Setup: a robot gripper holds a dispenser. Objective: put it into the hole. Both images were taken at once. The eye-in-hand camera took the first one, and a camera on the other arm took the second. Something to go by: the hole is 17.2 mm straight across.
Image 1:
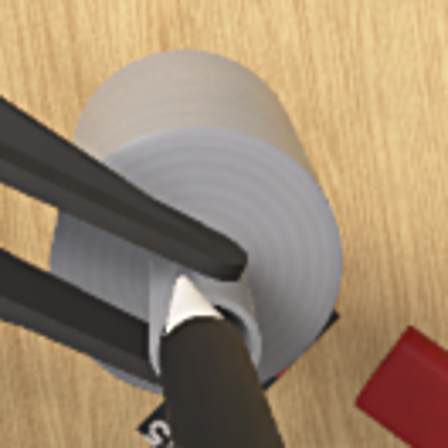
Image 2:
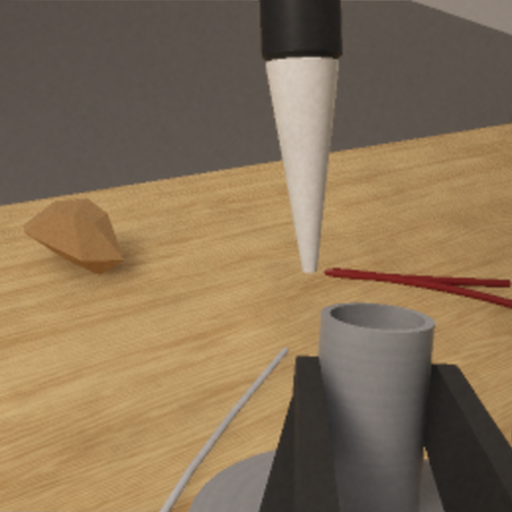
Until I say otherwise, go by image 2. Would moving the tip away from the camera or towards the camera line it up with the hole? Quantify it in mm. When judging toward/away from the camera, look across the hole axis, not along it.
away, 13 mm

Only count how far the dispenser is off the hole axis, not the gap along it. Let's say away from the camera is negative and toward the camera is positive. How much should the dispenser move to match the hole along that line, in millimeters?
-13 mm
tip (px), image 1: [182, 283]
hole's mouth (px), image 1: [205, 347]
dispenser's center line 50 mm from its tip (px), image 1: [215, 403]
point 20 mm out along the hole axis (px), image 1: [211, 401]
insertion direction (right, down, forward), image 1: [-0.01, -0.29, 0.96]
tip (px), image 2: [309, 271]
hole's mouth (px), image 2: [377, 316]
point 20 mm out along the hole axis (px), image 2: [386, 205]
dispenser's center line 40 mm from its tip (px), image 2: [300, 20]
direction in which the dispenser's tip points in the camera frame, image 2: [0.03, 1.00, 0.05]
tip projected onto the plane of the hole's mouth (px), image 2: [305, 329]
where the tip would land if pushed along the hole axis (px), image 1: [181, 262]

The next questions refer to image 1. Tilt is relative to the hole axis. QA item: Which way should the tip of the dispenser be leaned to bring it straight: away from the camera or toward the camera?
The tip should be leaned 5.2° toward the camera.

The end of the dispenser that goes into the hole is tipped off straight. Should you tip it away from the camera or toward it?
toward
